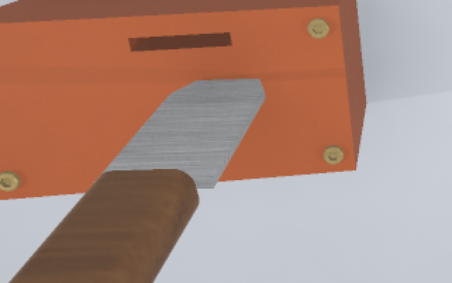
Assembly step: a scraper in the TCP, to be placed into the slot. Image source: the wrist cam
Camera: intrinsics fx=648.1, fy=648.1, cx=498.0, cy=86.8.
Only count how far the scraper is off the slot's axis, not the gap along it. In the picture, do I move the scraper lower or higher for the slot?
Move it higher in the picture.

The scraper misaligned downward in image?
Yes

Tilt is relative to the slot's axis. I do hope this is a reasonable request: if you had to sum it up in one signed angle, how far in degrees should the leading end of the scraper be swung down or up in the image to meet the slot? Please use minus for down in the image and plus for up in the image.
-10°

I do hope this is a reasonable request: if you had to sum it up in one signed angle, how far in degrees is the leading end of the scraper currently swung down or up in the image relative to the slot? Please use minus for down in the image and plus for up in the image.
+10°

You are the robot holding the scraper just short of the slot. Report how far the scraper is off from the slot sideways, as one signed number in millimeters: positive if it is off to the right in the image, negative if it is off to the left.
+10.7 mm

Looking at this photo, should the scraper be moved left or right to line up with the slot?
It should be moved left.

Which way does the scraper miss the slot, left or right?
right

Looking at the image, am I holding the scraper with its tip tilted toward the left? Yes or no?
No

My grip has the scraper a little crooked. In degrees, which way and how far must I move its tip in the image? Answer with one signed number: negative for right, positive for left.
6°
